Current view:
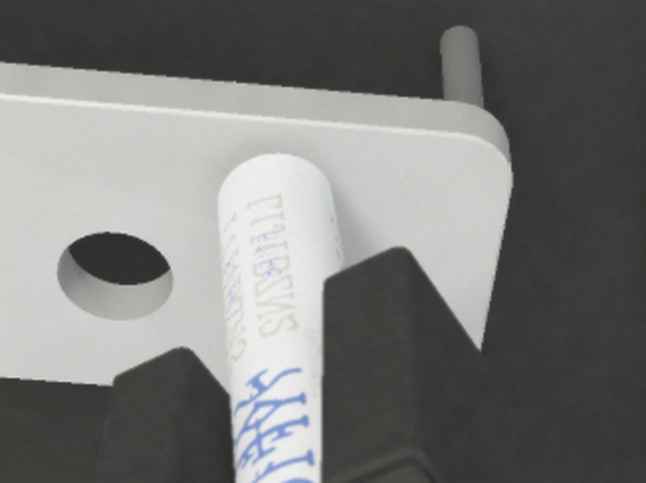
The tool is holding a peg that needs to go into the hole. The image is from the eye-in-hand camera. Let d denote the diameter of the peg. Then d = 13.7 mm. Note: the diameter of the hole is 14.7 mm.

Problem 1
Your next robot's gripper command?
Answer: Swing the peg's tail end 6 deg to the left and 6 deg further from the camera, pivoting on its tip. Move the peg 18 mm to the left and 18 mm further from the camera. Then push it straight in.
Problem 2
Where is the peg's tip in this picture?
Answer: (275, 202)
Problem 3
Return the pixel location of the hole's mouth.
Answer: (115, 277)
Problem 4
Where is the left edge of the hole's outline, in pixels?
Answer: (57, 268)
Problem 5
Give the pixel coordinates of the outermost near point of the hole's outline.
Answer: (120, 232)
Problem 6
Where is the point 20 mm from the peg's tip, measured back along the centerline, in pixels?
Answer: (287, 304)
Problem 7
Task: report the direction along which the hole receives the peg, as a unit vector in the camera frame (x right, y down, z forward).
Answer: [0.02, -0.61, 0.79]
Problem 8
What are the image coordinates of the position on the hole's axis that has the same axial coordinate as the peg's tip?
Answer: (112, 291)
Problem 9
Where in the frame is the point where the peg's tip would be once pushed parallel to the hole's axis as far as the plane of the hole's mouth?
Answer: (276, 189)
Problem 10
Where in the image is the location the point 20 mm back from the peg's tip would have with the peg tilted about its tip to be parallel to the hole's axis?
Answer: (264, 315)
